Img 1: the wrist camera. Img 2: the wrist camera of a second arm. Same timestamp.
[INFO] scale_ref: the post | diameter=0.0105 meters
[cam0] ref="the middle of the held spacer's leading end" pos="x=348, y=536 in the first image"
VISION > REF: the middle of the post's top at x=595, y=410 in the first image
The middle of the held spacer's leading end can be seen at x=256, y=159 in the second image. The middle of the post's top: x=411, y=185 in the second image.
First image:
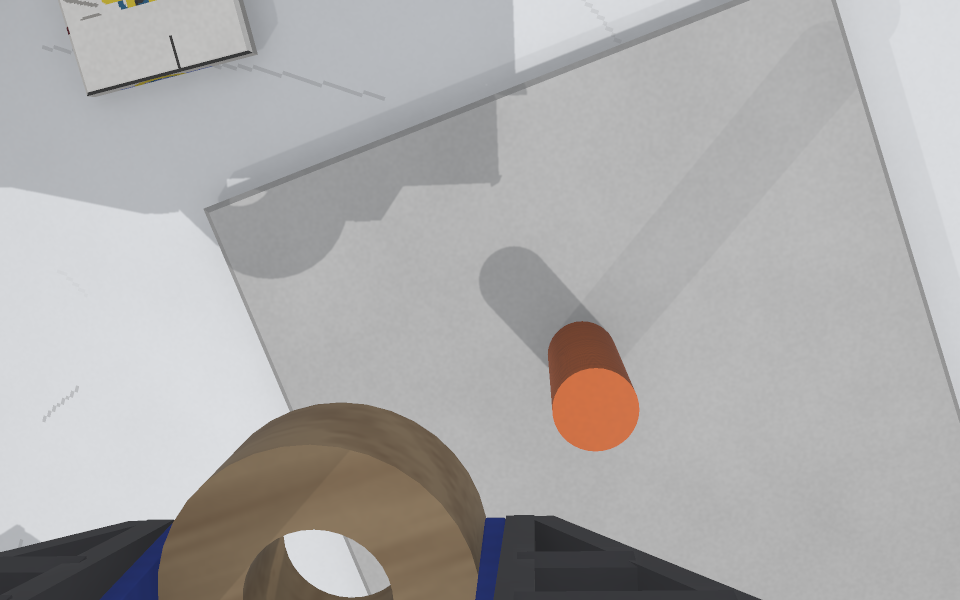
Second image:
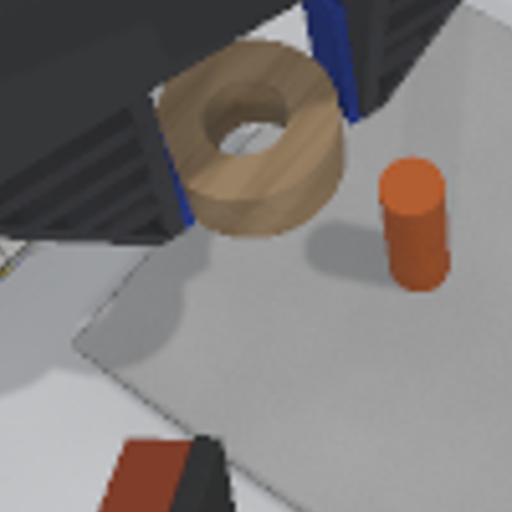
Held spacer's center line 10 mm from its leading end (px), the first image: x=319, y=597
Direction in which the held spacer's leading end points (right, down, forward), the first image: [0.06, -0.17, 0.98]
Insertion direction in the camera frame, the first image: [0.06, -0.17, 0.98]
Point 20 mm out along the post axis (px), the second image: x=404, y=118
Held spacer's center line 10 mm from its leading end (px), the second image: x=245, y=119
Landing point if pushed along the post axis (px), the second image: x=288, y=268
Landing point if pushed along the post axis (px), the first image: x=404, y=416

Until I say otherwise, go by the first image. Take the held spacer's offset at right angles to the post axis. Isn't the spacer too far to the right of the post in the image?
No

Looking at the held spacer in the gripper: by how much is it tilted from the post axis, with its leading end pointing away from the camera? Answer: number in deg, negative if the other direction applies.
0.0

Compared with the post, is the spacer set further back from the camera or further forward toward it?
Further back
